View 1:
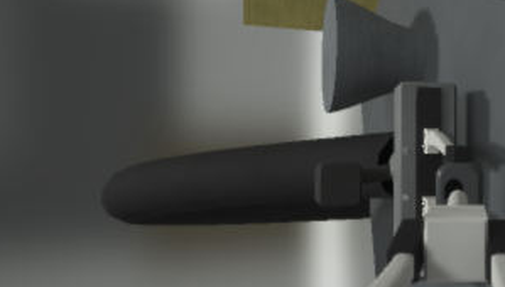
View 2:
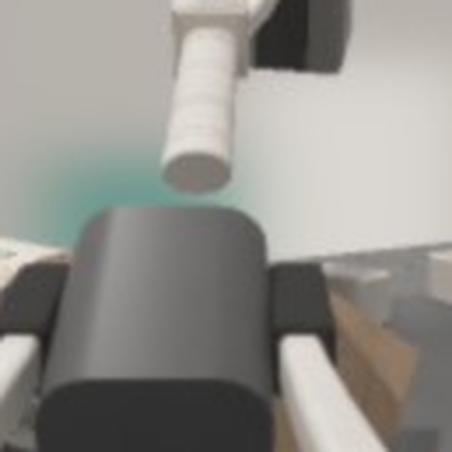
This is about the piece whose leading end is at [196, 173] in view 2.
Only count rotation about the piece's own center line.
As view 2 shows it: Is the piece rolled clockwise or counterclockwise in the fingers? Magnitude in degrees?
0 deg
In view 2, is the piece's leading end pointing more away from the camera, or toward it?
toward
